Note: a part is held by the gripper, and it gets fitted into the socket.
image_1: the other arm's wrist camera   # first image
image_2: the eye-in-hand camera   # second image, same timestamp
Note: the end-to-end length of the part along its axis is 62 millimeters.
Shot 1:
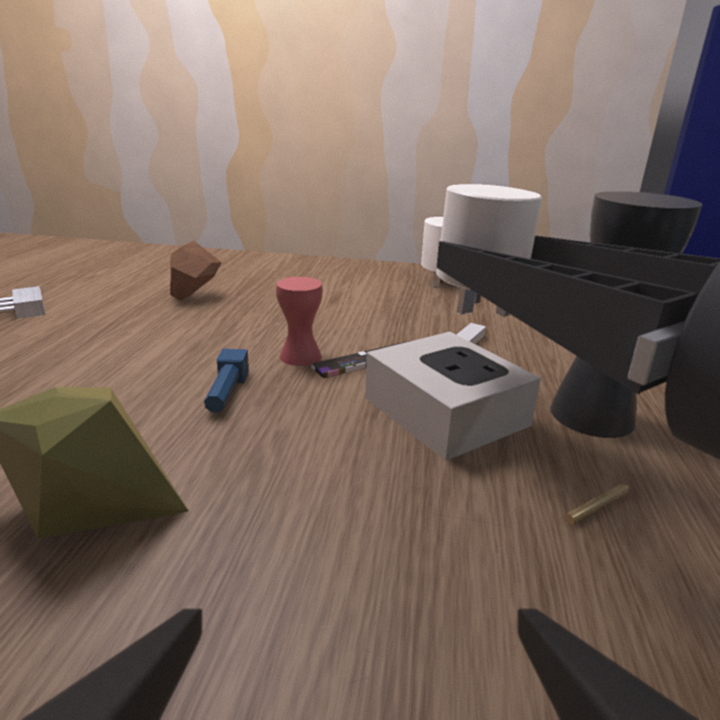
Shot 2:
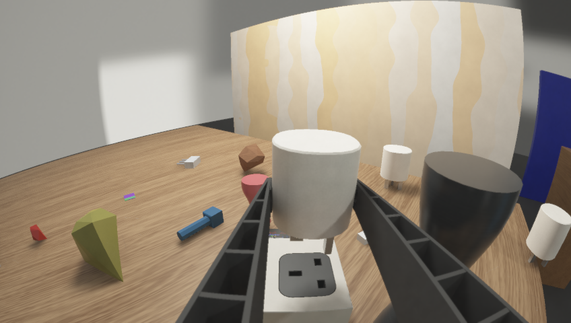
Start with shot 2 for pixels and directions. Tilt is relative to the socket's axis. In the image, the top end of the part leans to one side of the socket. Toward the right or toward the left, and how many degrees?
Toward the right, 2°
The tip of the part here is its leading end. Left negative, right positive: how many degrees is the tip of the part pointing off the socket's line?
-2°
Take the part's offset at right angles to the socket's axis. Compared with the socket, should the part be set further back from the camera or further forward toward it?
Further back
